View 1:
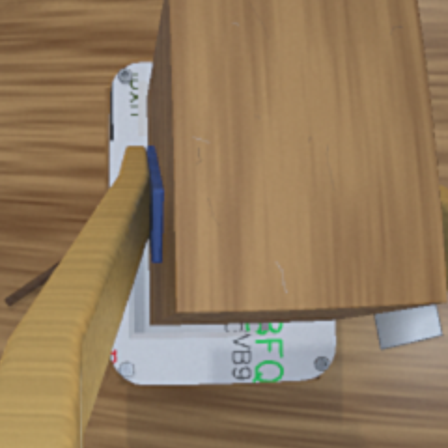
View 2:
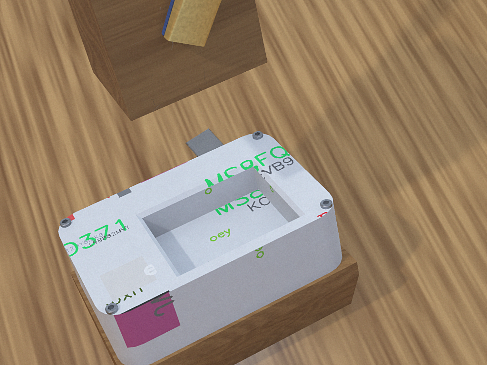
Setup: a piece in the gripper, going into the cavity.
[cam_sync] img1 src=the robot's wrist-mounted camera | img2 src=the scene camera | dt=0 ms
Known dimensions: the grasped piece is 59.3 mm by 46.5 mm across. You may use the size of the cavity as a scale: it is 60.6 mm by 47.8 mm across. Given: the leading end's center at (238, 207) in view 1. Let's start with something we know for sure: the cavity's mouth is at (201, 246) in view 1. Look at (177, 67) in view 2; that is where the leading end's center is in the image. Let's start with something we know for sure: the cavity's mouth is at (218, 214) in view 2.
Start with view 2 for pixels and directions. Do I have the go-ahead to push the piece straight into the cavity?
Yes. It's lined up and straight, so push it straight in.
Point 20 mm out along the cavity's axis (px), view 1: (208, 238)
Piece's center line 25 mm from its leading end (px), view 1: (256, 188)
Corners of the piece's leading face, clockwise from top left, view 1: (146, 96), (318, 97), (330, 320), (149, 325)
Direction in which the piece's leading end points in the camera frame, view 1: [0.00, 0.26, 0.97]
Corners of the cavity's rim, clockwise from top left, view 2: (141, 215), (252, 163), (299, 213), (179, 272)
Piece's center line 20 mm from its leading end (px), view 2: (165, 24)
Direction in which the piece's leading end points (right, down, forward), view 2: [0.19, 0.77, 0.61]
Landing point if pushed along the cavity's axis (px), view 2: (218, 214)
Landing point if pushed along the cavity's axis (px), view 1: (201, 247)
